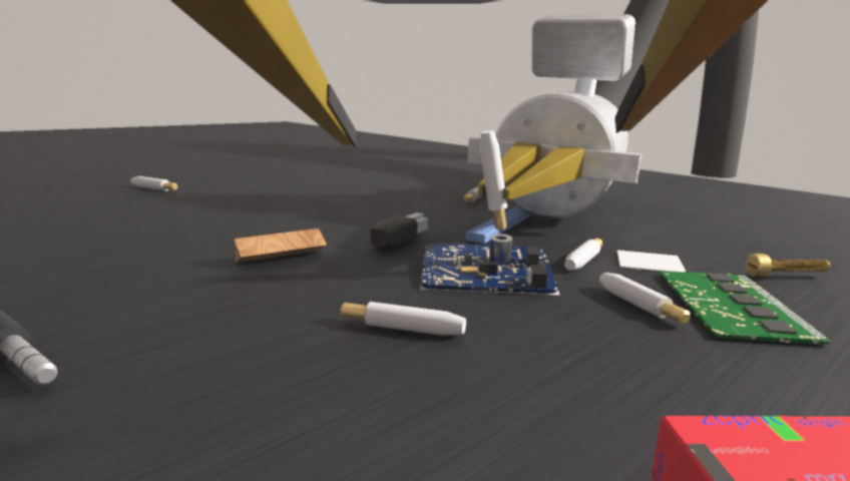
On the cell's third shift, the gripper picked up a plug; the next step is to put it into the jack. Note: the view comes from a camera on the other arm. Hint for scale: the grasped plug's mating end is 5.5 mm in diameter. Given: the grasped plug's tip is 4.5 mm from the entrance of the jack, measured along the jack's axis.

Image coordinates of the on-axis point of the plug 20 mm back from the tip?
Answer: (495, 189)
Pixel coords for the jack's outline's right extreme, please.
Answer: (507, 238)
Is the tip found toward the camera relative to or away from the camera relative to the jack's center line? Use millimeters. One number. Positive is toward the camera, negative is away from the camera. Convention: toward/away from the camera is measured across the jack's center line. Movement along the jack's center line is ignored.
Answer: -0.2
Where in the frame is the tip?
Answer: (500, 228)
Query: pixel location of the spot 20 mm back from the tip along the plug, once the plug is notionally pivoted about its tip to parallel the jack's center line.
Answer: (503, 188)
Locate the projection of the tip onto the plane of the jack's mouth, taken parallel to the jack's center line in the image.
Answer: (500, 237)
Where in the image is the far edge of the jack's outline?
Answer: (501, 235)
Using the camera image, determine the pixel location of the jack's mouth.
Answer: (501, 237)
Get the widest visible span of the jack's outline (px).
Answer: 12 px
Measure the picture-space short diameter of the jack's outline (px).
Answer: 4 px
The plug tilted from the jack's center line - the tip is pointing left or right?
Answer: Right
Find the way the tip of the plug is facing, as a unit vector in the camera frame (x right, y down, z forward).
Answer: [0.18, 0.92, 0.36]
